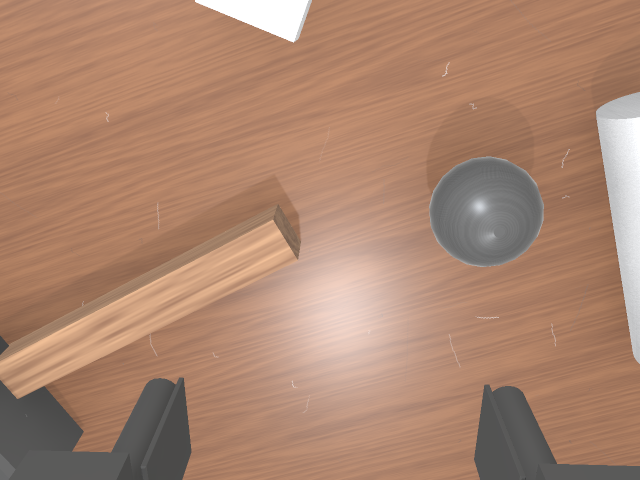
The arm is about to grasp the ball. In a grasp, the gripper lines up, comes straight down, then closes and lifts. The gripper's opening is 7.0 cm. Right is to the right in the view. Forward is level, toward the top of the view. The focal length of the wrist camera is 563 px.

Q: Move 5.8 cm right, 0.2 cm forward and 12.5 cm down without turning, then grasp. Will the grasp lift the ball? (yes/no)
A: yes

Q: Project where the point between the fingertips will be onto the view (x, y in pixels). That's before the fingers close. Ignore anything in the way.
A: (466, 227)

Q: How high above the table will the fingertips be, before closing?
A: 1.7 cm

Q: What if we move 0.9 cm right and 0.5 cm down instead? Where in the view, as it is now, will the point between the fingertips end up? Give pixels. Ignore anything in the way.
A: (368, 405)

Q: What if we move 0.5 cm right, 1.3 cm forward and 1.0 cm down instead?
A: (355, 349)
